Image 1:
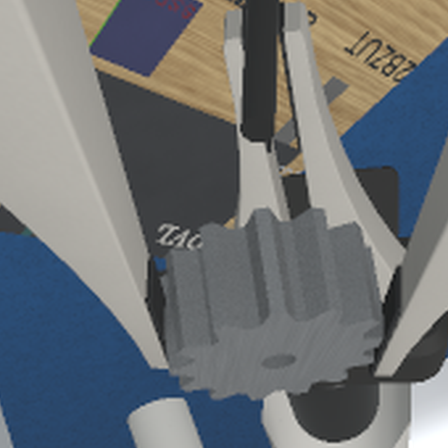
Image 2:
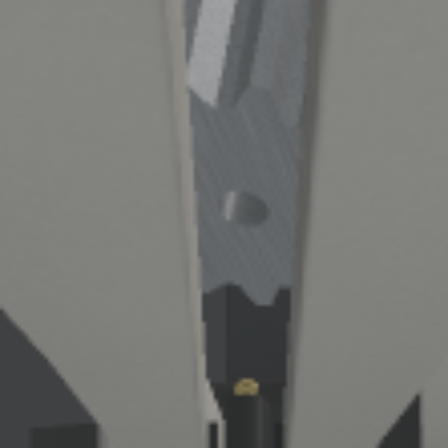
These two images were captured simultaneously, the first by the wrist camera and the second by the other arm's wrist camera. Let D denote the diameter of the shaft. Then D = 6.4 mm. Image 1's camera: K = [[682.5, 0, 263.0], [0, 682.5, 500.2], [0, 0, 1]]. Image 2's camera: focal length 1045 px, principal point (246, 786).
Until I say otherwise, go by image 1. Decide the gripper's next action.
Tilt the held gear's rear end 10° to the left, pivoting on its leading end. Shift the held gear 2.3 mm to the left and 13.1 mm nearer to the camera. Then push it straight on.
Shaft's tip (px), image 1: (257, 130)
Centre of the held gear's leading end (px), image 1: (264, 272)
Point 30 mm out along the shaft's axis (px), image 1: (251, 282)
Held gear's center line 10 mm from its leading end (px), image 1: (272, 319)
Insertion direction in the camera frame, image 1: [0.03, -0.98, 0.20]
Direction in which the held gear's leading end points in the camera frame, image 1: [-0.15, -0.97, 0.18]
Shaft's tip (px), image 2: (245, 406)
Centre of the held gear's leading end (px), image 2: (243, 209)
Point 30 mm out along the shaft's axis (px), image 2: (245, 217)
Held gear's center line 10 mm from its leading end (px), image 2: (255, 141)
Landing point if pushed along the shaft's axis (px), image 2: (243, 350)
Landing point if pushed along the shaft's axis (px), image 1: (267, 178)

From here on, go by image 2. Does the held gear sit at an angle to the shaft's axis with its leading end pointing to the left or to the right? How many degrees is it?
10° left

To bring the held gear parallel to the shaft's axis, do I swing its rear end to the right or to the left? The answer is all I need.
Left
